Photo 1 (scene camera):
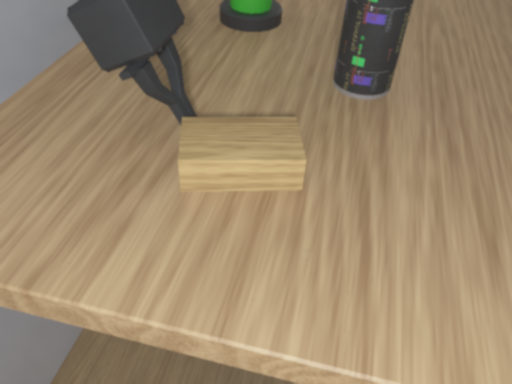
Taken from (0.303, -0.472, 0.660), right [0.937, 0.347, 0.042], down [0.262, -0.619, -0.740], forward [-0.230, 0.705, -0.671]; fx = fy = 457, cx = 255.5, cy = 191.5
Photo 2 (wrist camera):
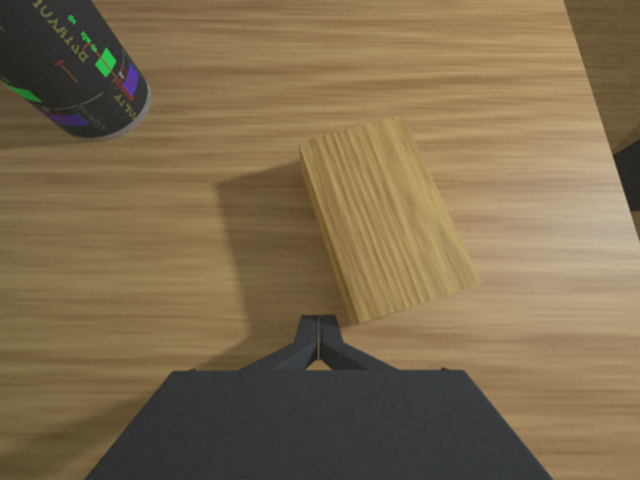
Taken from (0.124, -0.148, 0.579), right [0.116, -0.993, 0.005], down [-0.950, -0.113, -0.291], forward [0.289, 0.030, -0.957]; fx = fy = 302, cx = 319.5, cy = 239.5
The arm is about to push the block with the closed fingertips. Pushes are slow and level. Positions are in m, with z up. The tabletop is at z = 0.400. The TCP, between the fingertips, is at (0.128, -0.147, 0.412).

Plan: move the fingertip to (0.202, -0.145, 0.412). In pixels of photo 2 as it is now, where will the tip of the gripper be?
(330, 197)

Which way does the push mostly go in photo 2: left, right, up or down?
up

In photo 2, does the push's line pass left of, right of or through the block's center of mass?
Left of it

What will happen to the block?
It slides, and turns clockwise by about 10° (seen from above).

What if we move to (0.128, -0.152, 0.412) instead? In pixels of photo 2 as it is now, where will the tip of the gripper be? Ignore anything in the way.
(326, 324)

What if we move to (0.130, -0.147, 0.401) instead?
(318, 320)
